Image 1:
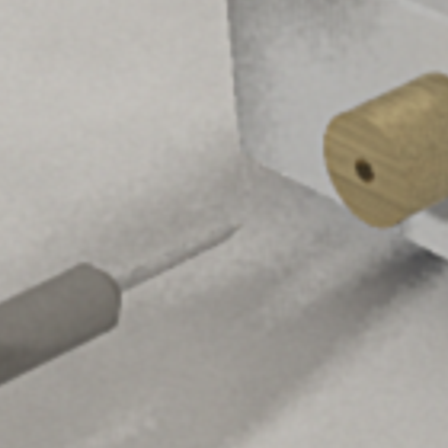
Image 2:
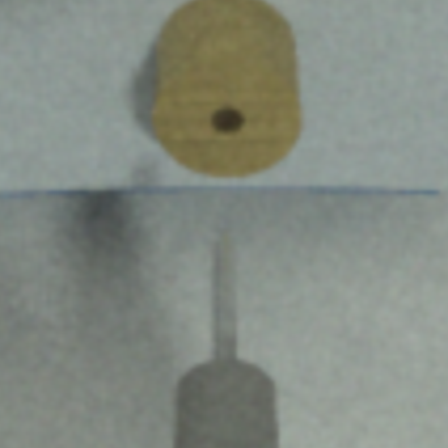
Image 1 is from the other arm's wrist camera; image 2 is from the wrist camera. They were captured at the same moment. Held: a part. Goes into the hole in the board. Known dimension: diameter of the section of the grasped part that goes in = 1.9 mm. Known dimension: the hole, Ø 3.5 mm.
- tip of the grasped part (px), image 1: x=241, y=225
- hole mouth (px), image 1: x=364, y=170
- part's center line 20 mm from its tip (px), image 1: x=107, y=291
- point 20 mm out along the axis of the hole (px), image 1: x=239, y=232
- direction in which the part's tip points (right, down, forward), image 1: [0.77, -0.36, 0.53]
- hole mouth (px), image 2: x=227, y=120
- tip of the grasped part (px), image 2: x=224, y=231
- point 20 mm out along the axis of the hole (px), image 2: x=228, y=240
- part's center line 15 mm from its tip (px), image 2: x=225, y=340
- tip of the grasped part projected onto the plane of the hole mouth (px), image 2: x=223, y=117
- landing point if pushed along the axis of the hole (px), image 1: x=361, y=166
